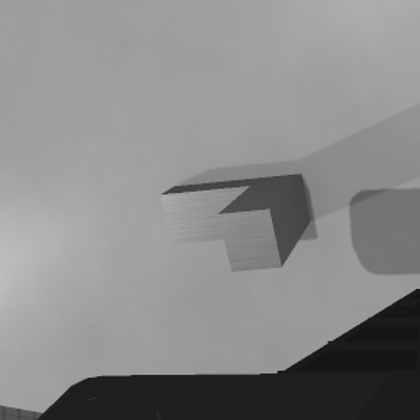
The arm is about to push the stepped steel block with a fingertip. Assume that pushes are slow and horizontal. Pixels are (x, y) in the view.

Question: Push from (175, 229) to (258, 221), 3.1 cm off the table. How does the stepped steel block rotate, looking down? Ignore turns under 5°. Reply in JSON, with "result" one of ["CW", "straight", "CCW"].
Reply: {"result": "straight"}

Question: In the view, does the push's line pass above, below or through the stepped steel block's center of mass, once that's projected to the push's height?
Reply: Through it

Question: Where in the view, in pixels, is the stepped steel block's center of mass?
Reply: (249, 215)

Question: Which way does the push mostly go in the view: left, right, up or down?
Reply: right
